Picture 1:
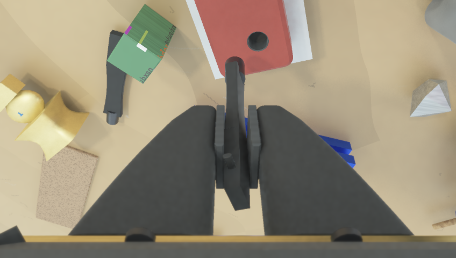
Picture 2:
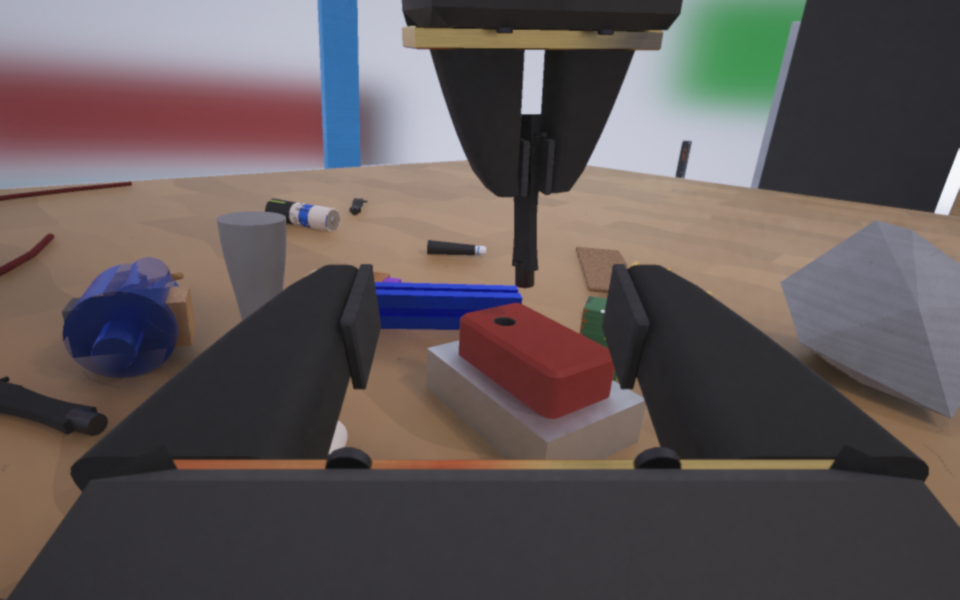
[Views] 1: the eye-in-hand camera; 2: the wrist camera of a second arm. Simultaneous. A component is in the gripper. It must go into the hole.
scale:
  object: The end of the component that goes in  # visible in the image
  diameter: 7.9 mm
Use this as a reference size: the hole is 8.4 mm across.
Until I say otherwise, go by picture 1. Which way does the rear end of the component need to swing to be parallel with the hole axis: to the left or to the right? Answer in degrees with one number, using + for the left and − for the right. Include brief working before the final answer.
Tip at (234, 64)
50 mm back along its center line: (236, 156)
If it were straight, that would be at (222, 152)
The difference has a component of 14.5 px to the right
At about 3.42 px/mm, that's 14.5 / 3.42 = 4.2 mm
Its rear end leans asin(4.2 / 50) = 5° that way, so its tip points to the left
Answer: 5

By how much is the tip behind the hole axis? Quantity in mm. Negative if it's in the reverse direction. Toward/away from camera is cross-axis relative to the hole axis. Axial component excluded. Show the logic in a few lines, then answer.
Picture 1: tip at (234, 64), hole at (257, 41)
Picture 2: tip at (524, 285), hole at (504, 321)
Let g be the gap along the axis, d the offset away from picture 1's camera, and s the offset to the right in picture 1
s ≈ -8.6 mm
In picture 1 it looks 9.1 mm out along the axis: 0.45 g + 0.89 d + 0.06 s = 9.1
In picture 2 it looks 15.4 mm out along the axis: 0.92 g + 0.37 d - 0.14 s = 15.4
Solving: g = 13.9 mm, d = 3.8 mm
Answer: 3.8

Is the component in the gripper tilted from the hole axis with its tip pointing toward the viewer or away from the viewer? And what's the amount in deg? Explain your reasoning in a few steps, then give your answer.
If it were straight, the component would be seen about 31° from end-on
It's seen about 32° from end-on
Its rear end leans 32 - 31 = 1° away from the viewer, so its tip points toward the viewer
Answer: Toward, 1°
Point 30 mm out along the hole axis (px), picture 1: (256, 80)
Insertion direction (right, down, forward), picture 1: [0.09, -0.66, 0.75]
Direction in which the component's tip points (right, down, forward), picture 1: [0.00, -0.68, 0.74]
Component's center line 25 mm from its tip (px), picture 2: (525, 224)
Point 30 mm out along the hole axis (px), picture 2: (511, 249)
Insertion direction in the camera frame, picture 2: [-0.07, 0.93, 0.36]
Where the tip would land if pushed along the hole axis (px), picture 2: (521, 316)
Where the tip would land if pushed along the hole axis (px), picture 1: (237, 47)

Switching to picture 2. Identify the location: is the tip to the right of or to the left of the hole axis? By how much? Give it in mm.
Right, 6.6 mm

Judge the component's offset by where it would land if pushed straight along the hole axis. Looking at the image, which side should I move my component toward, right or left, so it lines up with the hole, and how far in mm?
Left, 6.6 mm
